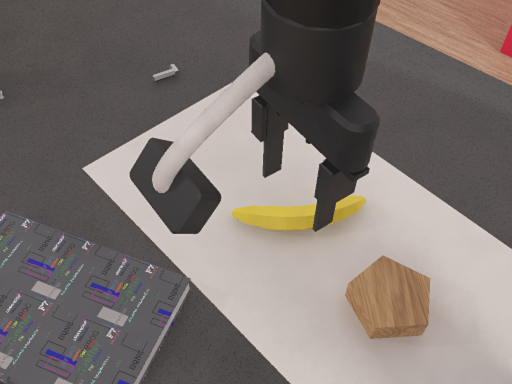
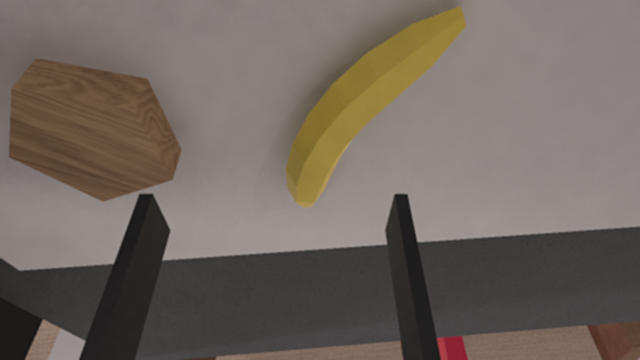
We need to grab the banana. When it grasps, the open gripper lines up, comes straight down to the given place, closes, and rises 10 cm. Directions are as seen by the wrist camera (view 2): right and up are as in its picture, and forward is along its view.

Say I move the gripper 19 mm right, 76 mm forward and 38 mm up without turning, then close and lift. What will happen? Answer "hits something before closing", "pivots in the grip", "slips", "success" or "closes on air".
success

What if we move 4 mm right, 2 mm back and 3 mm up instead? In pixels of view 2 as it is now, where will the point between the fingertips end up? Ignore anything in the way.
[290, 201]

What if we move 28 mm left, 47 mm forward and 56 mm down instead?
[221, 337]

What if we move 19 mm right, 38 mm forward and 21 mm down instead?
[336, 256]

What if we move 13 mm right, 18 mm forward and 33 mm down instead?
[320, 303]
